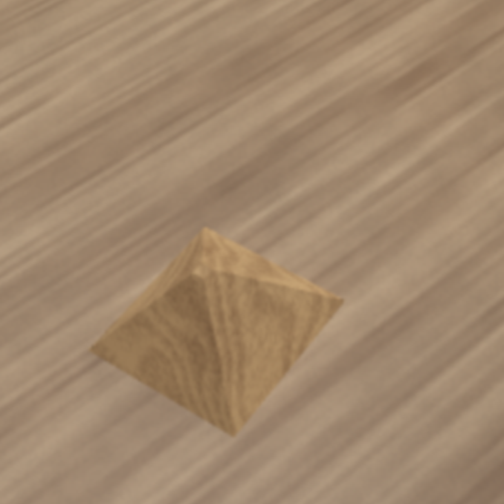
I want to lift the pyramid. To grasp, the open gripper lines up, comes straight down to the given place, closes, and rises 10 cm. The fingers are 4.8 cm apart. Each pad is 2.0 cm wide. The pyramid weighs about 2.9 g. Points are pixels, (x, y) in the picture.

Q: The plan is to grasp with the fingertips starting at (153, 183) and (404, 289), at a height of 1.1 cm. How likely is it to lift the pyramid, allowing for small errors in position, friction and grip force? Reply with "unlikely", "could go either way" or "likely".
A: unlikely
